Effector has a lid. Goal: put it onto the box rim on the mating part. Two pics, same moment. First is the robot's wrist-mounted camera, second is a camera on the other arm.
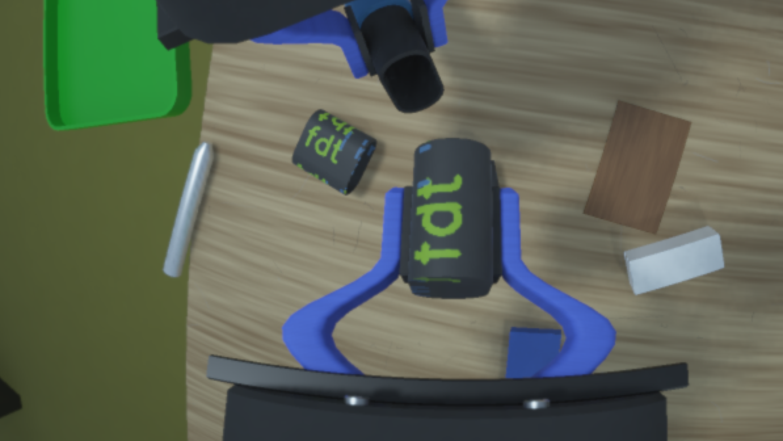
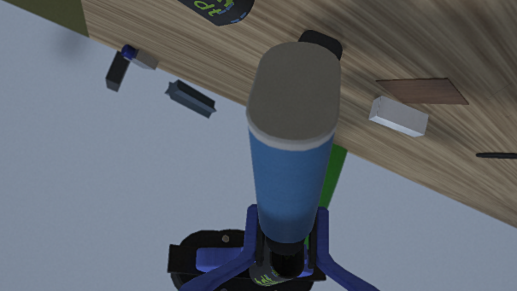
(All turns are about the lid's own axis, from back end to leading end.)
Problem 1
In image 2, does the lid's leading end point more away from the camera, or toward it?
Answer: Toward
